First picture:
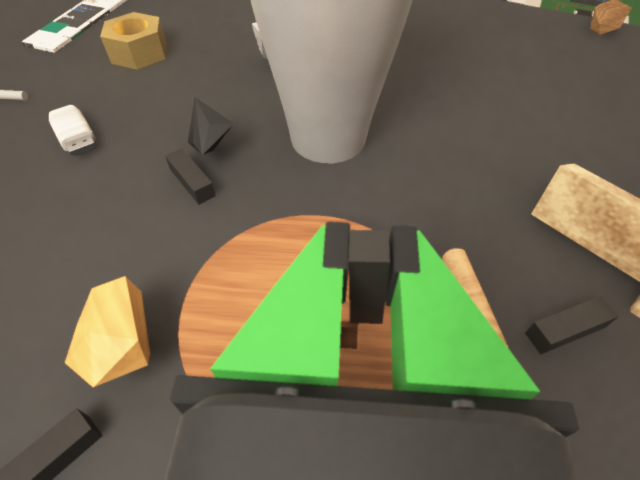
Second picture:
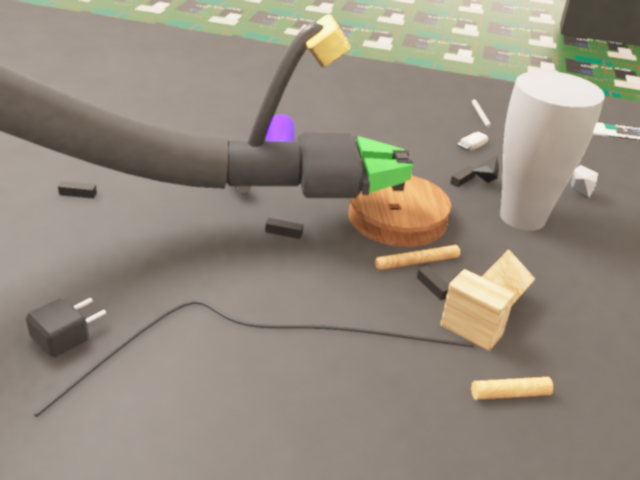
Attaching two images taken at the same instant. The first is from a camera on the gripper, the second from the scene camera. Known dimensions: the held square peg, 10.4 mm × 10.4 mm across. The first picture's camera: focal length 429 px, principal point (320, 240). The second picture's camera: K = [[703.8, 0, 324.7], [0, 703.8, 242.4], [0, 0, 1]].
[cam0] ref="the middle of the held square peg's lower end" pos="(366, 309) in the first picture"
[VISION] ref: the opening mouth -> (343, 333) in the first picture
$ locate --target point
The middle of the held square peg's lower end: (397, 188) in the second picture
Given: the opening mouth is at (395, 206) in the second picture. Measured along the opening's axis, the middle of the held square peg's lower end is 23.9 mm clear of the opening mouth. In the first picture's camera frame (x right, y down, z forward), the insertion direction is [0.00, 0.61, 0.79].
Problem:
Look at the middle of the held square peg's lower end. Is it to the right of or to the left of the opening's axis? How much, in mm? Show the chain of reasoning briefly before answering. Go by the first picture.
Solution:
Bottom at (366, 309), opening at (343, 333)
Gap along the axis ≈ 23.9 mm
Pushed straight in, it lands at (360, 340)
Its miss has a component of 17.6 px to the right
Scale that way ≈ 2.71 px/mm
Offset = 17.6 / 2.71 = 6.5 mm
Answer: 6.5 mm right

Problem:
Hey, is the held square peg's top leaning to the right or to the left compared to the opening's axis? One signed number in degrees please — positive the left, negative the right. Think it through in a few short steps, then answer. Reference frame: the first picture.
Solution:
Bottom at (366, 309)
30 mm back along its center line: (368, 255)
If it were straight, that would be at (375, 255)
The difference has a component of 6.9 px to the left
At about 3.74 px/mm, that's 6.9 / 3.74 = 1.8 mm
Its top leans asin(1.8 / 30) = 3° that way, so its bottom points to the right
Answer: 3

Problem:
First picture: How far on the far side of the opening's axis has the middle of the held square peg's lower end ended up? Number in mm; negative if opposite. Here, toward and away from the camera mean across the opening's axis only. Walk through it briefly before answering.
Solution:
The first picture: bottom at (366, 309), opening at (343, 333)
The second picture: bottom at (397, 188), opening at (395, 206)
Let g be the gap along the axis, d the offset away from the first picture's camera, and s the offset to the right in the first picture
s ≈ 6.5 mm
In the first picture it looks 8.7 mm out along the axis: 0.43 g + 0.9 d - 0.04 s = 8.7
In the second picture it looks 16.7 mm out along the axis: 0.85 g + 0.09 d - 0.52 s = 16.7
Solving: g = 23.8 mm, d = -1.4 mm
Answer: -1.4

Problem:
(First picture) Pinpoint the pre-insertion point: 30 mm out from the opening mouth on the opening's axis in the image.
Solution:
(347, 292)

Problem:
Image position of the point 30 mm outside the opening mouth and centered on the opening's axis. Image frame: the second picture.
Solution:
(399, 179)

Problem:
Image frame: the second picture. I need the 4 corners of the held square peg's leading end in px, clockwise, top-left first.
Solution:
(390, 186), (401, 186), (404, 191), (393, 191)

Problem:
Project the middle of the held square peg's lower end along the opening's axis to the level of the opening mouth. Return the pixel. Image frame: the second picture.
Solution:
(394, 210)
